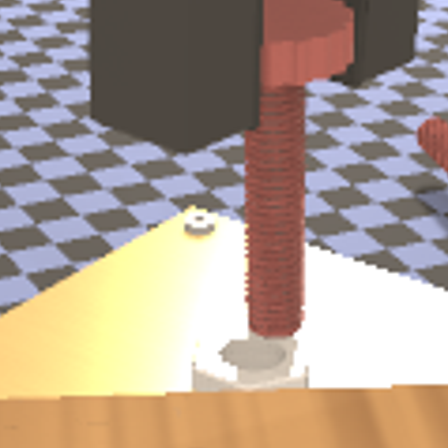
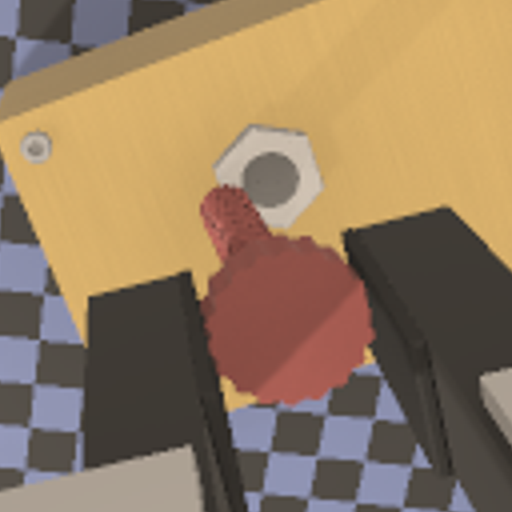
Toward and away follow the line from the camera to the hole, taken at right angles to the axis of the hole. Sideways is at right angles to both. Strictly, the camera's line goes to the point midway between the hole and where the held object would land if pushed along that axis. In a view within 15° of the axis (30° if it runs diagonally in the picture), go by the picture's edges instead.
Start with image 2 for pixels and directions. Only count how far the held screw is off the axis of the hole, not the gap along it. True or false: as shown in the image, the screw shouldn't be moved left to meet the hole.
True

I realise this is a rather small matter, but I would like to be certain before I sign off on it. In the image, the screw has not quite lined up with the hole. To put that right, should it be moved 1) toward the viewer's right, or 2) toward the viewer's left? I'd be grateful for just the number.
1

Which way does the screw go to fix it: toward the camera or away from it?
Toward the camera, 1.4 mm.

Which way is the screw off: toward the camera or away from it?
Away from the camera, 1.4 mm.

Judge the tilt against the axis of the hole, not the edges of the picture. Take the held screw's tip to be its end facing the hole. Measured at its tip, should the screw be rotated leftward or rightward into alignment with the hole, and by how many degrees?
Rightward, 3°

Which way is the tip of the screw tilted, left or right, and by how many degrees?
Left, 3 degrees

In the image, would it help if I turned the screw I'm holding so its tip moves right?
Yes
